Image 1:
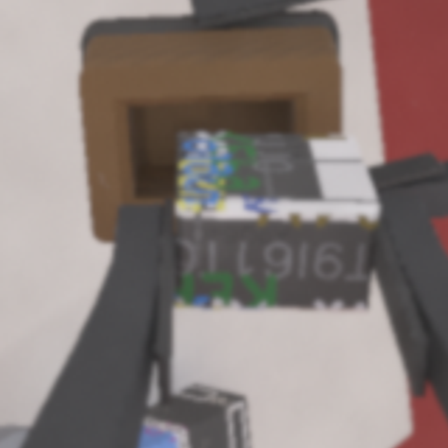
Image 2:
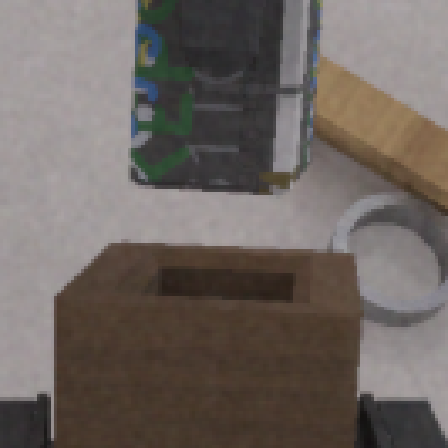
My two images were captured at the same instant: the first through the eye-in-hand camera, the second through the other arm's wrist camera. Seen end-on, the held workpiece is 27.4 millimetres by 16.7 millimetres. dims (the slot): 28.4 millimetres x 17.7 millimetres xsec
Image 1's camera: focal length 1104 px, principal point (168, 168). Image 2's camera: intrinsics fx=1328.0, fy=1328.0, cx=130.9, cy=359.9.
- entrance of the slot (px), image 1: (212, 155)
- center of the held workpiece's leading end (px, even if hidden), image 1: (263, 180)
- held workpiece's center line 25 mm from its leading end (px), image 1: (274, 256)
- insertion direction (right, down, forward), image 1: [0.03, -0.43, 0.90]
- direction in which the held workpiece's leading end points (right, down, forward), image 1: [0.02, -0.41, 0.91]
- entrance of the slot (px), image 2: (220, 273)
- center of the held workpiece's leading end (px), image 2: (226, 178)
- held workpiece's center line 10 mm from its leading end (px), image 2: (231, 87)
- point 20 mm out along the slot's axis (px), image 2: (227, 104)
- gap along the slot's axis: 12 mm
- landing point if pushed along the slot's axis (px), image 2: (221, 285)
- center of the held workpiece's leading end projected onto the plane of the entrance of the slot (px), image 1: (259, 149)

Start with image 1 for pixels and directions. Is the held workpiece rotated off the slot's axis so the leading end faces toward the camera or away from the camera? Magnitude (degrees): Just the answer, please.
away, 1°

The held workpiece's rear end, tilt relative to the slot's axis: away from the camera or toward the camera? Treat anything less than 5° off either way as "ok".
ok

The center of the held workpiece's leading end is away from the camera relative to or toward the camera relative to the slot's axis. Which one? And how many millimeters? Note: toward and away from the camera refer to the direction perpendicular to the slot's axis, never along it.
toward, 1 mm

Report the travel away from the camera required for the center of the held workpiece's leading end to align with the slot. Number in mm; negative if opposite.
1

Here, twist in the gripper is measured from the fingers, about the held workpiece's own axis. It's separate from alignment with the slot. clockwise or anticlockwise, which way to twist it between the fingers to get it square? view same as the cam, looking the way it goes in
anticlockwise

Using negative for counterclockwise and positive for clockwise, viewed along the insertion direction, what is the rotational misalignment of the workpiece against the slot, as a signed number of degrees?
+4°
